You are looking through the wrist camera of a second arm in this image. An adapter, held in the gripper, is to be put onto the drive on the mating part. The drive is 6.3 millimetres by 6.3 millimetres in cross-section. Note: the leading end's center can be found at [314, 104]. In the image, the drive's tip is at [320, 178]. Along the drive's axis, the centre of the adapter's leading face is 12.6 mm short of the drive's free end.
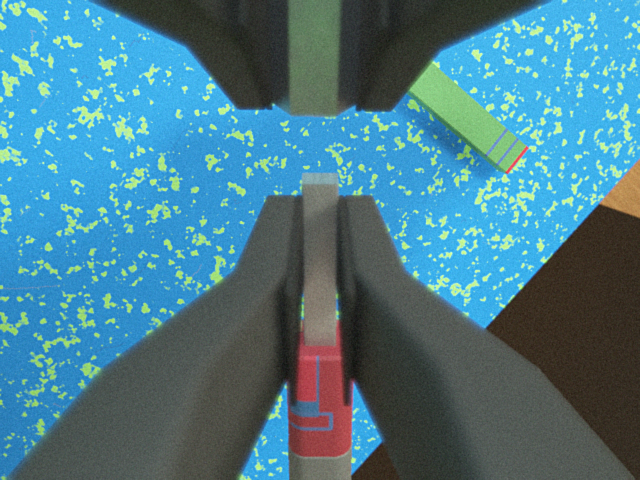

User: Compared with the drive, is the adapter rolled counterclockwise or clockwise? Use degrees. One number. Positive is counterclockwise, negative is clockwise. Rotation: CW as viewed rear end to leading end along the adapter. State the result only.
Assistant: -31

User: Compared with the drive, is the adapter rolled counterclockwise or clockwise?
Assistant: clockwise

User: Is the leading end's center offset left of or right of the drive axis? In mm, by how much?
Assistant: left, 1.0 mm

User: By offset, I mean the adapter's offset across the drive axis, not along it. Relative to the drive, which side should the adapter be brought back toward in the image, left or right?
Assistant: Right

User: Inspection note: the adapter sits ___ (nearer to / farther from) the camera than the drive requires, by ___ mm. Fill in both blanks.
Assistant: Farther from, 0.9 mm

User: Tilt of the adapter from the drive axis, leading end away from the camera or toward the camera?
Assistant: away

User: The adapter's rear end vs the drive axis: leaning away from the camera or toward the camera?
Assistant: toward

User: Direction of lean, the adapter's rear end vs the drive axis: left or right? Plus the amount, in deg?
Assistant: right, 1°

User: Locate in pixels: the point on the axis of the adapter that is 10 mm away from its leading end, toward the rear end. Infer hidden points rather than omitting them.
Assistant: [314, 42]

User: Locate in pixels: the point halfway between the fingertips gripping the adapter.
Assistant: [314, 57]

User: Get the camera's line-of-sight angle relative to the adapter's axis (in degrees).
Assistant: 72°

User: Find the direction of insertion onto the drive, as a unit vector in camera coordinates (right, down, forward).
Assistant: [0.00, 0.91, 0.42]

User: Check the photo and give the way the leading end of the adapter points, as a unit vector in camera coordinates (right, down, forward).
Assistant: [-0.02, 0.84, 0.54]

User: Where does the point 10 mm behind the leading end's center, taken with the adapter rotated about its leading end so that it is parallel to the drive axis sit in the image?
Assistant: [313, 40]

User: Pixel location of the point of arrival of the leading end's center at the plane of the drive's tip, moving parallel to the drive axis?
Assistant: [314, 176]
